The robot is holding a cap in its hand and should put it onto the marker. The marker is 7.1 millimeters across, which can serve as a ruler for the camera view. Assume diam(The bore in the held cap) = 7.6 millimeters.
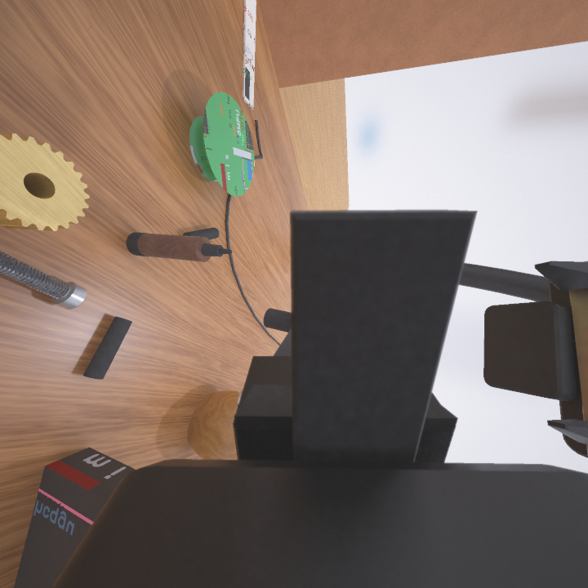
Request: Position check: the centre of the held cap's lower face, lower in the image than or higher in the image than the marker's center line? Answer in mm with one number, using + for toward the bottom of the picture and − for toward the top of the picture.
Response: 31.4

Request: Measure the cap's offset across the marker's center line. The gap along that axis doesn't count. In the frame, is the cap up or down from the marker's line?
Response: It's down from the line in the frame.

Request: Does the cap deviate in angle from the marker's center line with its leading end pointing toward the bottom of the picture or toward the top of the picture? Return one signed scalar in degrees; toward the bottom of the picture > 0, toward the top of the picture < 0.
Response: -3

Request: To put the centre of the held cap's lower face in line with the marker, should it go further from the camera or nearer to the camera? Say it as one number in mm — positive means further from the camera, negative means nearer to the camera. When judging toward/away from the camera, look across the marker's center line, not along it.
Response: 6.1

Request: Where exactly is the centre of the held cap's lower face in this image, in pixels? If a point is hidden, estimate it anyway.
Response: (267, 317)

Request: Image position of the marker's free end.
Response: (231, 251)

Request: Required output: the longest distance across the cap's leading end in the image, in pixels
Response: 19

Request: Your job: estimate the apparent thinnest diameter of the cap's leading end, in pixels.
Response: 8

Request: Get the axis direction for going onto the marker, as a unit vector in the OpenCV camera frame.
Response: [-0.94, -0.13, 0.31]

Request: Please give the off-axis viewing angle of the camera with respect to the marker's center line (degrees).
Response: 56

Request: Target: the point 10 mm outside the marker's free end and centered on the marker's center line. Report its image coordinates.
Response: (247, 253)

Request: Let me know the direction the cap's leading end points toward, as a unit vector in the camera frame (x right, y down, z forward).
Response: [-0.93, -0.17, 0.32]

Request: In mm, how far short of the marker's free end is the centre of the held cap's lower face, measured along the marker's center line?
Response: 29.1 mm

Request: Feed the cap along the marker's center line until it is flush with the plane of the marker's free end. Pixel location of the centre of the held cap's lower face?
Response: (217, 308)
